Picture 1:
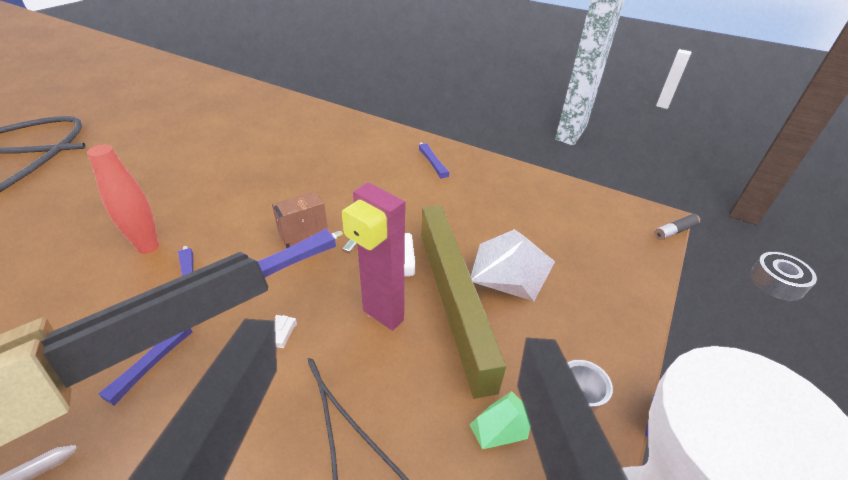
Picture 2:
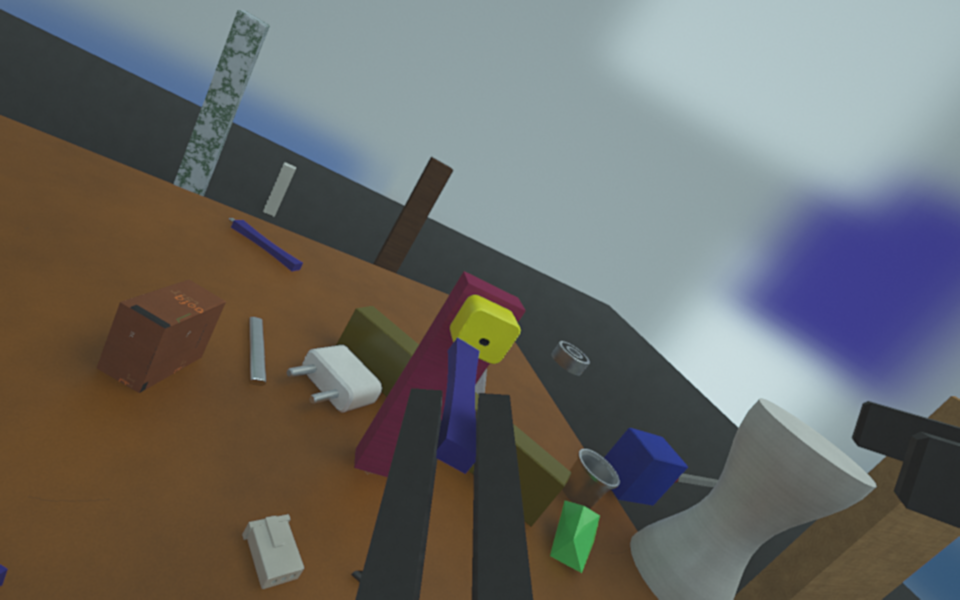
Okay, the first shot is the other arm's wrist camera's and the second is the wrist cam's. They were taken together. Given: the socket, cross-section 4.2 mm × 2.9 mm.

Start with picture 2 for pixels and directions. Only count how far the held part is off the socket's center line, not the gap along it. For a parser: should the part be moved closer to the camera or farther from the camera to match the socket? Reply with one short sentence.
It should be moved farther from the camera.

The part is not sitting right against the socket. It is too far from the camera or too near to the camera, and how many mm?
Too near to the camera, by 4.5 mm.

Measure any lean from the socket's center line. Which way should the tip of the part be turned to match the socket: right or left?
Left

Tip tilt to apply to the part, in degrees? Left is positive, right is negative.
+8°

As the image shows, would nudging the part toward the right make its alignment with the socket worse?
No

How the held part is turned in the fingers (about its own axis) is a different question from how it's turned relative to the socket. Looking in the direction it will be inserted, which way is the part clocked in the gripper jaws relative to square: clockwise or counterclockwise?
Clockwise

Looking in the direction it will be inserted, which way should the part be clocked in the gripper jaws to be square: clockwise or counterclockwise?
Counterclockwise

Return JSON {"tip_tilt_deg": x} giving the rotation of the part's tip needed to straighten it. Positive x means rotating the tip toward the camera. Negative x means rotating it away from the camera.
{"tip_tilt_deg": 9}

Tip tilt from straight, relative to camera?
9° away from the camera.

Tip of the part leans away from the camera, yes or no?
Yes
